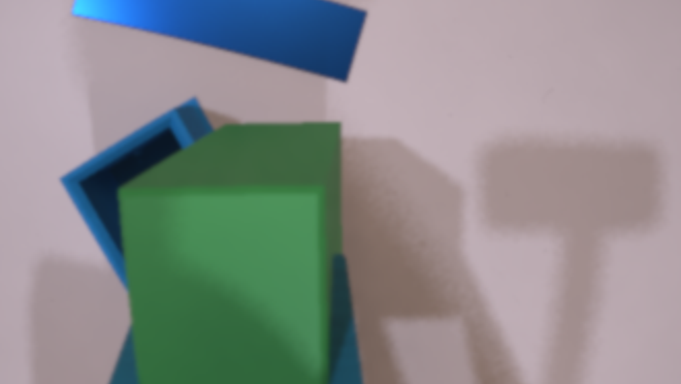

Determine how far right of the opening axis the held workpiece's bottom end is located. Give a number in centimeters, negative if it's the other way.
+3.36

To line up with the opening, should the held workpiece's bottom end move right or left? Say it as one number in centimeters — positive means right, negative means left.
-3.36

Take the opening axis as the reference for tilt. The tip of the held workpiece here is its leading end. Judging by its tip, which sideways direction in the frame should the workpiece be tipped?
Left

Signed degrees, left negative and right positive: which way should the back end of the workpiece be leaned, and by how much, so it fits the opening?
+6°

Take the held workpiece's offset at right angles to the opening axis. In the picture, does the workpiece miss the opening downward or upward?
It misses upward in the picture.

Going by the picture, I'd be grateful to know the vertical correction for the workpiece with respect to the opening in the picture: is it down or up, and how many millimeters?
Down, 6.2 mm

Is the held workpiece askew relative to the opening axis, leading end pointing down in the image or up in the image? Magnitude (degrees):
up, 3°

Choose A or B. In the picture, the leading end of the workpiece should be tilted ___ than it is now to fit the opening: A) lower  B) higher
A

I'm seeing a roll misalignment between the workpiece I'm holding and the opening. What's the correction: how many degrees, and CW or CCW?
28° CCW
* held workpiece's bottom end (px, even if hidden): (285, 208)
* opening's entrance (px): (163, 226)
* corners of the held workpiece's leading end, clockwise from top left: (230, 127), (337, 125), (338, 286), (237, 286)
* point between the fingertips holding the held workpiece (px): (252, 263)
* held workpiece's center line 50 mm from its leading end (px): (258, 267)
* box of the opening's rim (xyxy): [76, 126, 252, 321]
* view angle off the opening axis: 14°
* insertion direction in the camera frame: [-0.11, -0.26, 0.96]
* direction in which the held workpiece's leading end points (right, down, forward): [0.00, -0.32, 0.95]
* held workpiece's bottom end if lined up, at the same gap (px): (155, 236)
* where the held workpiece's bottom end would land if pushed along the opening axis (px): (285, 200)
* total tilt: 7°
